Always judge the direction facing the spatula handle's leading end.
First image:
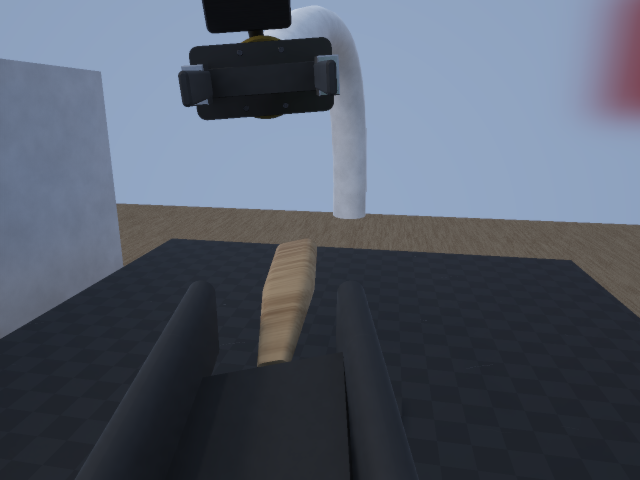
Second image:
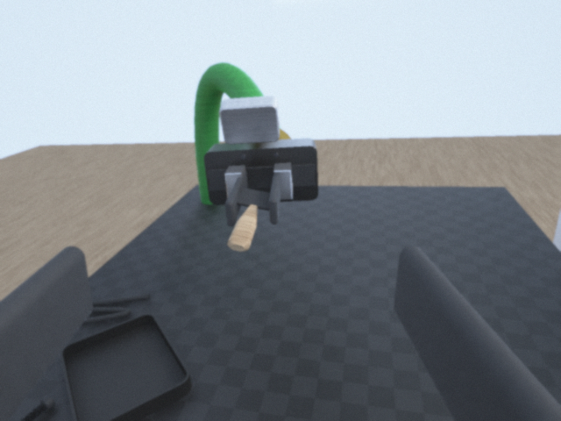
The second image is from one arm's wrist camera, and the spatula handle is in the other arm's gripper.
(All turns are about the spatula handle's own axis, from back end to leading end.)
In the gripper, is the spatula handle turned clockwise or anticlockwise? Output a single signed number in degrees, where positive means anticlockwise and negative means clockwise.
-13
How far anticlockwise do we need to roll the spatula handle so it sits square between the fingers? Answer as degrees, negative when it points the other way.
13
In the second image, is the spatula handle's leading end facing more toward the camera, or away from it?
toward
